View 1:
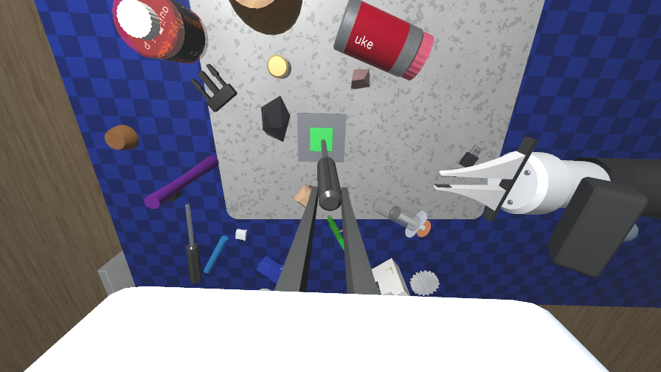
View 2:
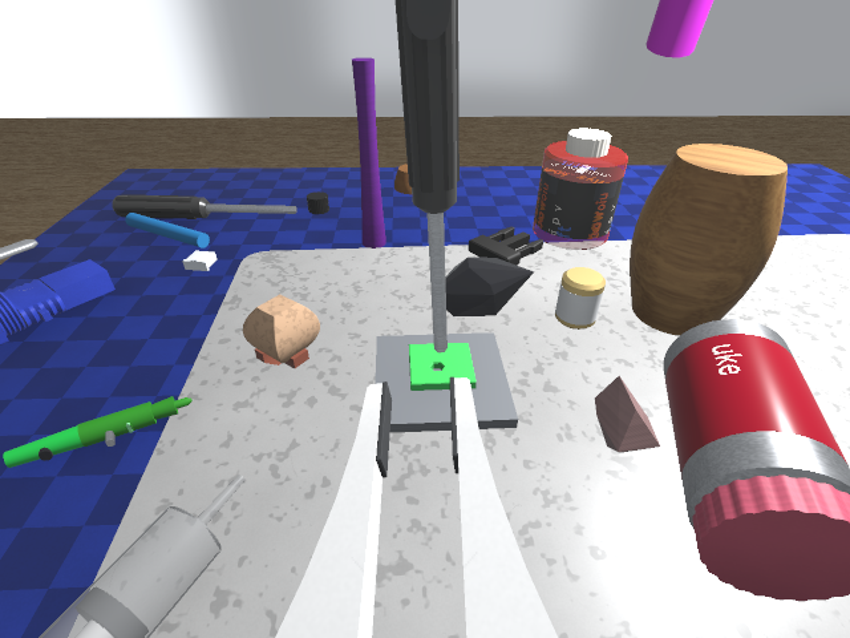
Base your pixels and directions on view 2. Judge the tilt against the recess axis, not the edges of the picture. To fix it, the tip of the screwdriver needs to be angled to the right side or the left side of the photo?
It needs to be angled to the left side.

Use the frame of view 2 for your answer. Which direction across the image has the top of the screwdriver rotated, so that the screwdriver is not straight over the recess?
Left

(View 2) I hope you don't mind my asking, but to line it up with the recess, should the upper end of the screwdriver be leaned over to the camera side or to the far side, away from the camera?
Far side

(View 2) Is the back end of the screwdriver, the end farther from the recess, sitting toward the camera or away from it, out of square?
Toward the camera

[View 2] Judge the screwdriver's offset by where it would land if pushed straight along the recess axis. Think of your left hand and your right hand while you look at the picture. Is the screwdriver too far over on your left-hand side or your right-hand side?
It's too far over on the right-hand side.

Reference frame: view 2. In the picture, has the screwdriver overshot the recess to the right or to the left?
It has overshot to the right.
